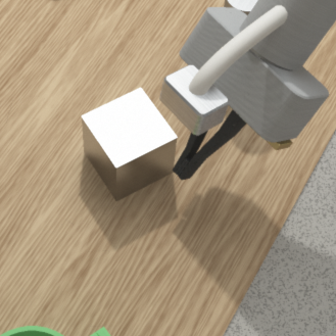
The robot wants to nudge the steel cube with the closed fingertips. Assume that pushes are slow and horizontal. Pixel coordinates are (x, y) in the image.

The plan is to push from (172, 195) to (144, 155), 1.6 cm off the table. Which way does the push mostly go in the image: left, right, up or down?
up

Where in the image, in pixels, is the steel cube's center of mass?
(128, 145)

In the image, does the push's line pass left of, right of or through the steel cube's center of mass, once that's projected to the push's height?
Right of it

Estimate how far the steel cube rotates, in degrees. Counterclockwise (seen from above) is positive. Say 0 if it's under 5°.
32
